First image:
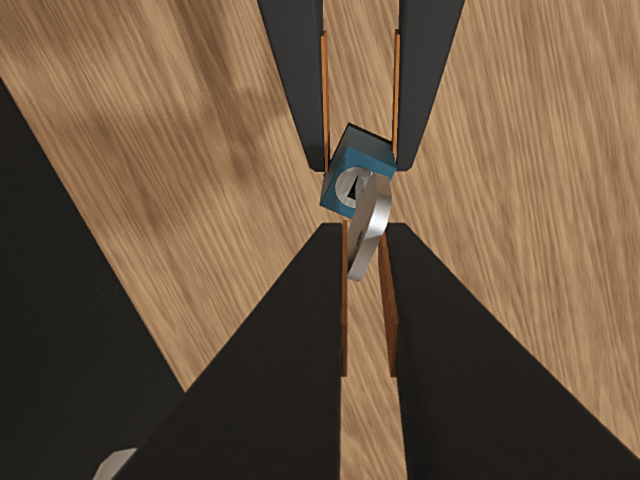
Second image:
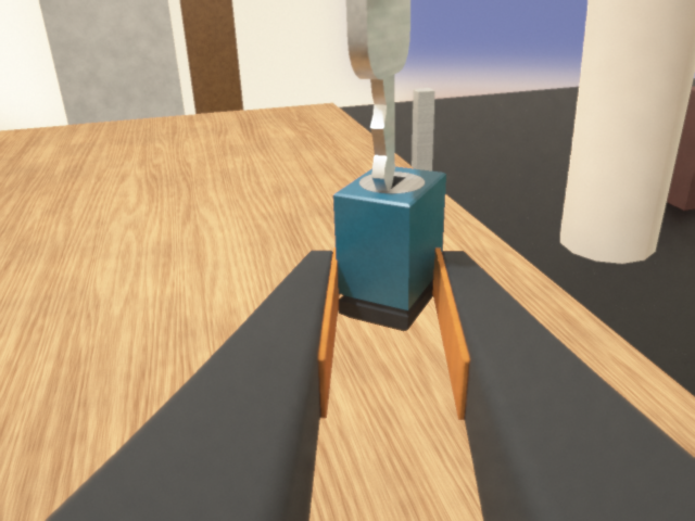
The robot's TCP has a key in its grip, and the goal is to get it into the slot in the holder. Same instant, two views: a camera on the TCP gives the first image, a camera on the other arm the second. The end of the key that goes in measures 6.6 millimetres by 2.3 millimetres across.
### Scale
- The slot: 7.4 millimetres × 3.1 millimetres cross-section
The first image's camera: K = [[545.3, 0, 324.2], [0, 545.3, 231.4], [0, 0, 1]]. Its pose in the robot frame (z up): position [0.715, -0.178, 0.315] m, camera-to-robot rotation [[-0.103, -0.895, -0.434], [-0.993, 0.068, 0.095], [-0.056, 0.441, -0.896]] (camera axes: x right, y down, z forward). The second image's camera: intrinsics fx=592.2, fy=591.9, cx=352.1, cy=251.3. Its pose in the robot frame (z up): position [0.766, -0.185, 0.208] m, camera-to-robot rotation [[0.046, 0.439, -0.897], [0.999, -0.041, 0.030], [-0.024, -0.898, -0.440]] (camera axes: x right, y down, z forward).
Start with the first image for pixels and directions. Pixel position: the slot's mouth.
(357, 187)
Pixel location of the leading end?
(363, 174)
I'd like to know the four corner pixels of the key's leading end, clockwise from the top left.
(360, 169), (368, 172), (365, 178), (358, 176)
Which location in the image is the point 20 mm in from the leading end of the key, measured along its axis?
(364, 204)
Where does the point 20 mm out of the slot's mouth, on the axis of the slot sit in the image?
(357, 217)
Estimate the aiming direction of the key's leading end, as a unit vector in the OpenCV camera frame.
[0.04, -0.47, 0.88]
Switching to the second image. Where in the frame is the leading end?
(383, 188)
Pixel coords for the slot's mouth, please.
(391, 182)
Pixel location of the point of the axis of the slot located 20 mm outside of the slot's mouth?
(392, 76)
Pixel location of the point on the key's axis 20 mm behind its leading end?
(382, 79)
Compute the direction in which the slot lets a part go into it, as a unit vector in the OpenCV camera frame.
[0.03, 0.90, 0.44]
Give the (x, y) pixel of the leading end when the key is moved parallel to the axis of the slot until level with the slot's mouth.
(383, 189)
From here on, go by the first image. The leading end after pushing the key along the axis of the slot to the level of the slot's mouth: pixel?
(363, 174)
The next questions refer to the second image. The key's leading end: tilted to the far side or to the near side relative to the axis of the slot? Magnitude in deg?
2 degrees to the near side
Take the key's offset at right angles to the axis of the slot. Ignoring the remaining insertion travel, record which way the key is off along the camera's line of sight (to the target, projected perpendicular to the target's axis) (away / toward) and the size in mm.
Toward, 4 mm
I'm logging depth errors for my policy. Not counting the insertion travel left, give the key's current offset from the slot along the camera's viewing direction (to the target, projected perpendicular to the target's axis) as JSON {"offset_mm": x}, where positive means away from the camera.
{"offset_mm": -4}
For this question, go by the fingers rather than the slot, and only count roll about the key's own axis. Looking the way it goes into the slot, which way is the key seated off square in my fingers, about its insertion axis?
Clockwise
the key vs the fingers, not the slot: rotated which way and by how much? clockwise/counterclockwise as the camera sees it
clockwise, 20°
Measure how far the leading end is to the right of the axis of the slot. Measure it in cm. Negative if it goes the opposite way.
-0.2
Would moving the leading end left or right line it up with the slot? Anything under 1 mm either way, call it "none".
right
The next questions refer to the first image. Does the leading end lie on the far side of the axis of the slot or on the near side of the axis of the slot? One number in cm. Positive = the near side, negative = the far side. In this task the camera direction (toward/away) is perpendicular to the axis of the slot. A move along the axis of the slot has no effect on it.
0.4
